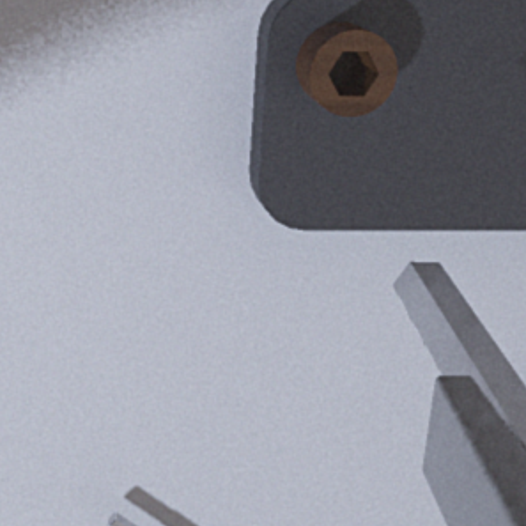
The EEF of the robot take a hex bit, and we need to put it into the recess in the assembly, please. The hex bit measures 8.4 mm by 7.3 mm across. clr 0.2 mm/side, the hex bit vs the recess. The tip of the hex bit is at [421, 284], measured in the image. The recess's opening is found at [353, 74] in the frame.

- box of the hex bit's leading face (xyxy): [397, 263, 445, 305]
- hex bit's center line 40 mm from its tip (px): [489, 394]
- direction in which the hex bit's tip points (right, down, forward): [0.11, -0.31, 0.94]
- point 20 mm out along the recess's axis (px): [387, 95]
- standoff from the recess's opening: 43.4 mm
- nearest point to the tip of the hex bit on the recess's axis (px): [434, 125]
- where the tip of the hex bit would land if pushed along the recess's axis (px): [345, 206]

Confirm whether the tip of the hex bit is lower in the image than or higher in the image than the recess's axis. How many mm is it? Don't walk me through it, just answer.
lower, 23.5 mm

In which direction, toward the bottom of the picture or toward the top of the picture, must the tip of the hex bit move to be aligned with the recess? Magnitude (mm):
up, 23.5 mm

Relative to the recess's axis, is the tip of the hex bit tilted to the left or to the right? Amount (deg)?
right, 6.3°
